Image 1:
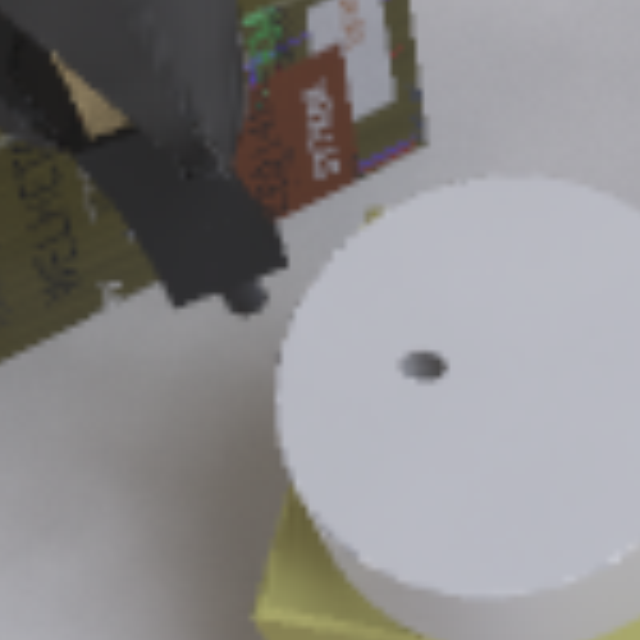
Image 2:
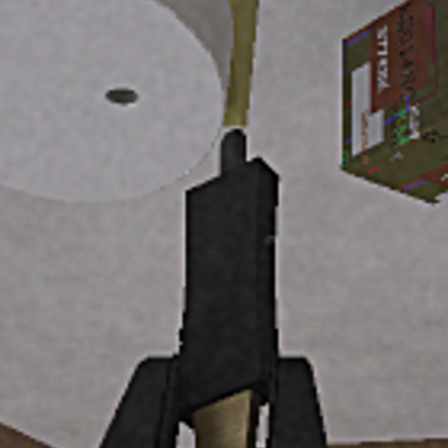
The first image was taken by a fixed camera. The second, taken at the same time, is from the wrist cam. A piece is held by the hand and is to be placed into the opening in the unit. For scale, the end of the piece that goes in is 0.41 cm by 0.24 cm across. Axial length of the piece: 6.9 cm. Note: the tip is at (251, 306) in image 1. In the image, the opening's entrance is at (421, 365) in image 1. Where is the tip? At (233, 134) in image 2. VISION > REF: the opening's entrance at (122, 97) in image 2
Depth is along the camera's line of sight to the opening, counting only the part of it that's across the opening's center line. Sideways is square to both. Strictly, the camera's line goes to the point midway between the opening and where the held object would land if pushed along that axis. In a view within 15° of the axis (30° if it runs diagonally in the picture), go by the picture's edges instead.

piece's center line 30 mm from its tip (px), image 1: (164, 171)
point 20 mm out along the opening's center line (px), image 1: (384, 281)
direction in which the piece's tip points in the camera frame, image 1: [0.20, 0.37, 0.91]
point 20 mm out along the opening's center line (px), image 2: (99, 204)
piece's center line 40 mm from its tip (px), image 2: (227, 389)
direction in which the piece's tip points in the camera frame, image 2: [-0.06, -0.68, 0.73]
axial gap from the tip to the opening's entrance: 7.1 mm
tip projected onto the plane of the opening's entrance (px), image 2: (237, 98)
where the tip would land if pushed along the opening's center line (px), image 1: (266, 336)
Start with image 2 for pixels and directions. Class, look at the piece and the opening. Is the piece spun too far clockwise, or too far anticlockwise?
anticlockwise
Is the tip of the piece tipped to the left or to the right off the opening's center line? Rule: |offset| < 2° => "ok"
left
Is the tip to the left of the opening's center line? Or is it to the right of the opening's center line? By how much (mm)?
right, 15.8 mm
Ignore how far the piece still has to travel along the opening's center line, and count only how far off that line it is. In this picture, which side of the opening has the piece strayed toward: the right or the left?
It has strayed toward the right.
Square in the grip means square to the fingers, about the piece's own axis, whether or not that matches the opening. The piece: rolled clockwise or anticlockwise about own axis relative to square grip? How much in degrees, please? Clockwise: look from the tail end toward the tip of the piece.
Can't tell exactly from this view: somewhere between 21° anticlockwise and 57° anticlockwise. I'd look again from closer, or from another side.
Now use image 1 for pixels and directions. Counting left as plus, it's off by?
12.5 mm
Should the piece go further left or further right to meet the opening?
right
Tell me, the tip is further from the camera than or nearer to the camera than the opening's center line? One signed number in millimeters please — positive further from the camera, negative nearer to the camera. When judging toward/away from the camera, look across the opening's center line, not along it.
10.2
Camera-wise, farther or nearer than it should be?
Farther
